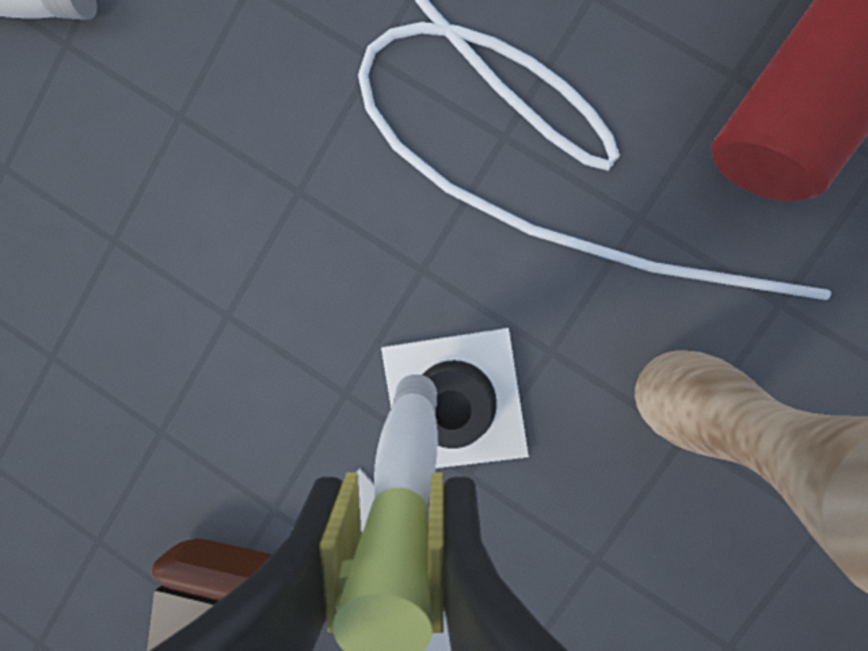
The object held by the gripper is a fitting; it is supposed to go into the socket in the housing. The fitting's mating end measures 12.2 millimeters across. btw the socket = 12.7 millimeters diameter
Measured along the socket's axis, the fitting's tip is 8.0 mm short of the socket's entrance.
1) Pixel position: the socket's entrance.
(451, 410)

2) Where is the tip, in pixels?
(416, 391)

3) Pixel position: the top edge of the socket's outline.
(451, 390)

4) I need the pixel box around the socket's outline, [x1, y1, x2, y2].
[431, 390, 471, 429]

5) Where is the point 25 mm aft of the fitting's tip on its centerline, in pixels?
(409, 438)

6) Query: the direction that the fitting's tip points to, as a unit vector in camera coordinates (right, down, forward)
[0.03, -0.34, 0.94]

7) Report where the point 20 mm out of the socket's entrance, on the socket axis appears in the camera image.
(445, 427)

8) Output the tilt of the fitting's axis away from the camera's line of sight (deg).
28.0

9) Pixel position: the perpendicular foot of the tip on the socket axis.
(449, 416)

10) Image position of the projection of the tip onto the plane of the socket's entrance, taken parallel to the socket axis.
(419, 386)

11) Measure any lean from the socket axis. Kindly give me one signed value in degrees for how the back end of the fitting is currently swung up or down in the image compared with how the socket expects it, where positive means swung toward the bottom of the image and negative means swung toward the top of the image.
+16.5°

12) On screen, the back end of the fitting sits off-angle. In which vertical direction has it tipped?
Down

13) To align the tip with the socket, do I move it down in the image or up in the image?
Down
